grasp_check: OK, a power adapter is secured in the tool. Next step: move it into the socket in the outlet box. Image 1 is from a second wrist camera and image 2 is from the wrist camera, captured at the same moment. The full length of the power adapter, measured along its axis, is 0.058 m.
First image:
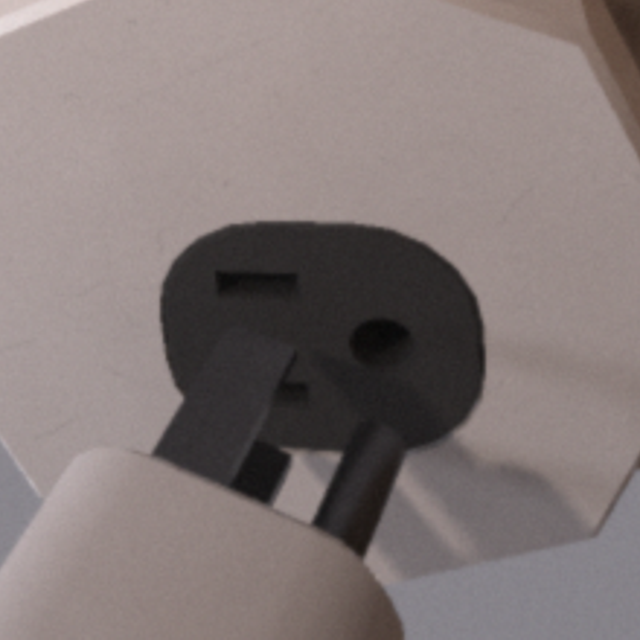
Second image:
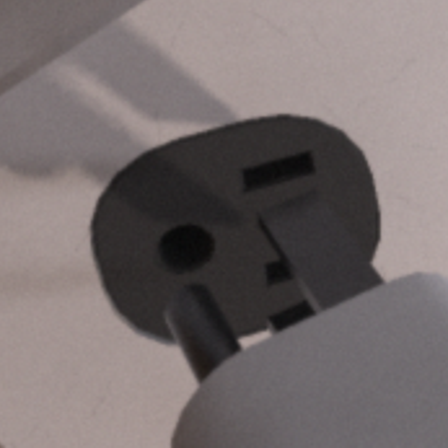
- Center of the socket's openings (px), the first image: [319, 343]
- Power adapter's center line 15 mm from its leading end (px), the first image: [251, 546]
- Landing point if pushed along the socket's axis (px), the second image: [238, 225]
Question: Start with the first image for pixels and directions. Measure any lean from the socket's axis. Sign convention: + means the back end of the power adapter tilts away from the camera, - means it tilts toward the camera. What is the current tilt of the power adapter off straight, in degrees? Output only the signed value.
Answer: +2
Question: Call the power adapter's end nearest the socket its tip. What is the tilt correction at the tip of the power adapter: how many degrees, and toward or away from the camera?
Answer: 2° away from the camera
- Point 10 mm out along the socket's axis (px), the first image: [315, 426]
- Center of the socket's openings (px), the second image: [239, 233]
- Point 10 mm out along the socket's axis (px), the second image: [246, 305]
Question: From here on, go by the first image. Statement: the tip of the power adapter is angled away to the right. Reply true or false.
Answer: true
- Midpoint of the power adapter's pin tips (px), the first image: [317, 413]
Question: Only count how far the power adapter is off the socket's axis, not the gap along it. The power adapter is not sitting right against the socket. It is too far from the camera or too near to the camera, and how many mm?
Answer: Too far from the camera, by 1.1 mm.
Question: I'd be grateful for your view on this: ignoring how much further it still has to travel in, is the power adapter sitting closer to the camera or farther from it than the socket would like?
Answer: farther
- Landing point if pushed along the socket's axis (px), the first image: [320, 352]
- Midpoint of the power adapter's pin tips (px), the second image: [243, 277]
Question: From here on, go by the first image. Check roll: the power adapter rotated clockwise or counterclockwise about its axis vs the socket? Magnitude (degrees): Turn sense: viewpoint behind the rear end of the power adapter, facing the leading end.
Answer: 7° clockwise
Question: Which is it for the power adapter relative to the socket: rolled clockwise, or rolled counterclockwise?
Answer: Clockwise
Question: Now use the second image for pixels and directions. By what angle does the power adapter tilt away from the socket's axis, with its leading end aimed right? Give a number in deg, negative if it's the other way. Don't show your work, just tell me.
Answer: -18
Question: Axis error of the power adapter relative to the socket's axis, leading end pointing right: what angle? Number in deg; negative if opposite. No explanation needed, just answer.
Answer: -18
